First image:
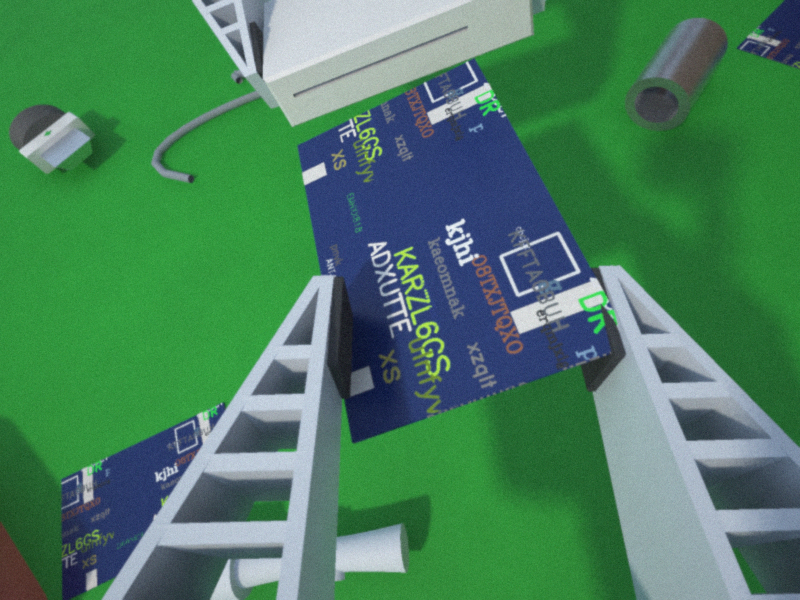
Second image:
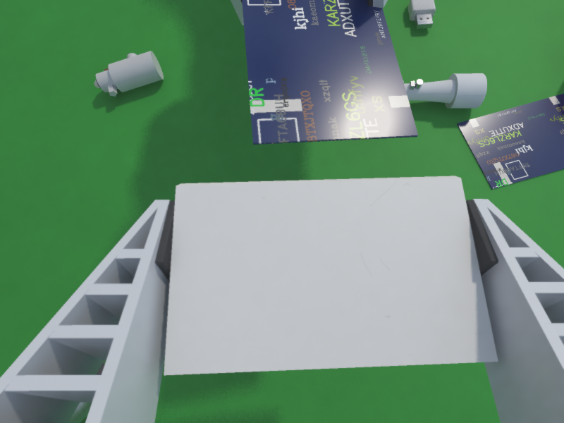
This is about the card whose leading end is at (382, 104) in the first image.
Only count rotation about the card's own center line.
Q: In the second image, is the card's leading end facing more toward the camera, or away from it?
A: Toward

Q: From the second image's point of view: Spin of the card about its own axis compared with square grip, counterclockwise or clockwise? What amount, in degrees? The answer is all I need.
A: Clockwise, 18°

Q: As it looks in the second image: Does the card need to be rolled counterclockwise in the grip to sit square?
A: Yes

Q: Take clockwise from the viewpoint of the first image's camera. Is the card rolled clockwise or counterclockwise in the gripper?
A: Counterclockwise

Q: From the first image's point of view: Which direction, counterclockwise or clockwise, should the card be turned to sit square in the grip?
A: Clockwise

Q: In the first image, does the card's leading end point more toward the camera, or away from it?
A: Away
